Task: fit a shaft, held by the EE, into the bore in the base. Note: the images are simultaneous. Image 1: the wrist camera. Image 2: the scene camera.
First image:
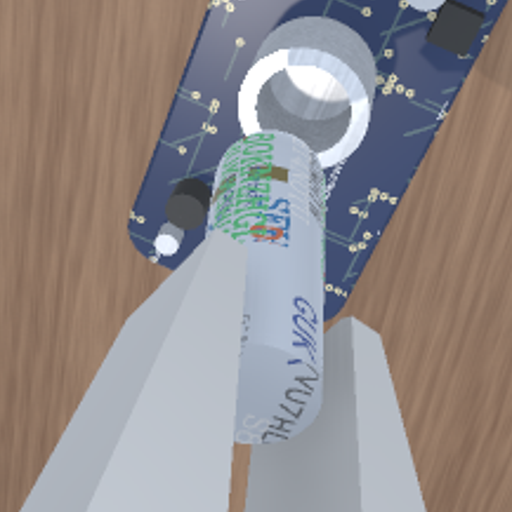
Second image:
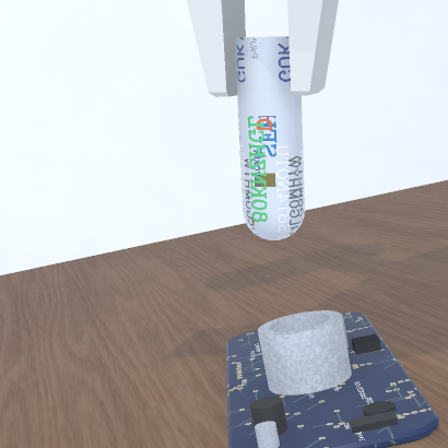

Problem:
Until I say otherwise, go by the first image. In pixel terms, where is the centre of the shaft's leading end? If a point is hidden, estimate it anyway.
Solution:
x=272, y=157
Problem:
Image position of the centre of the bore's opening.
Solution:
x=303, y=111
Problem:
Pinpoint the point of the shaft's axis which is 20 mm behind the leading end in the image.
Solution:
x=264, y=243
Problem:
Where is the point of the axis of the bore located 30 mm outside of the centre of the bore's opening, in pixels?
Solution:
x=272, y=200
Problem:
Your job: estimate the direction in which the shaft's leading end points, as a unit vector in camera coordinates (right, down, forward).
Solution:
[0.06, -0.61, 0.79]
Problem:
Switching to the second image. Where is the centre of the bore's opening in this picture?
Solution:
x=299, y=322
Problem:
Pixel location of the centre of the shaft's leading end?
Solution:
x=274, y=239
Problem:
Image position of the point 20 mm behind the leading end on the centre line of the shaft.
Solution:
x=271, y=155
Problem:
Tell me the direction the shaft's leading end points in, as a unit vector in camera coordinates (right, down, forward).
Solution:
[0.02, 0.97, 0.23]
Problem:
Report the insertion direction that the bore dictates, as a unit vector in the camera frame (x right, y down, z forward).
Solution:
[0.17, 0.97, 0.18]
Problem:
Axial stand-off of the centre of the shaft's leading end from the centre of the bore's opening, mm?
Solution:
20.8 mm
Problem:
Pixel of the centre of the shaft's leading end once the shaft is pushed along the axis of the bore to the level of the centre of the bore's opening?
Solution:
x=290, y=323
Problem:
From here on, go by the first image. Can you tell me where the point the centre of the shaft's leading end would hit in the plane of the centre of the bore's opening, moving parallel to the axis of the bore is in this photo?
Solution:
x=293, y=98
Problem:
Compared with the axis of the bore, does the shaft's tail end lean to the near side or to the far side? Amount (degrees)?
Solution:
far side, 4°
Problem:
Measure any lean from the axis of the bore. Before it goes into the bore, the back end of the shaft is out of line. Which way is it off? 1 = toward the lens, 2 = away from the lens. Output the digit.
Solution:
2
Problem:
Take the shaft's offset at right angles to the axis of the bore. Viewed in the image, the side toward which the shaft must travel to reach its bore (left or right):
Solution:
Right
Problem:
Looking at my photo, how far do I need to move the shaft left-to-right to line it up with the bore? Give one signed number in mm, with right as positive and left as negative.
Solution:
+2.0 mm
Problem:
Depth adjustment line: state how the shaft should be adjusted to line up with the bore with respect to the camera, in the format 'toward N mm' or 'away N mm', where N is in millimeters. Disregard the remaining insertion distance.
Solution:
away 1.4 mm
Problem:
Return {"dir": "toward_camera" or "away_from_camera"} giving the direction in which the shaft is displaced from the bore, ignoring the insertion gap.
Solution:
{"dir": "toward_camera"}
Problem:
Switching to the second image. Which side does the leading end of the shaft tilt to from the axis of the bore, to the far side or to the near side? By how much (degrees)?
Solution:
far side, 3°
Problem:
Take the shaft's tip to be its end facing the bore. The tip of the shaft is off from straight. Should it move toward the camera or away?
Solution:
toward
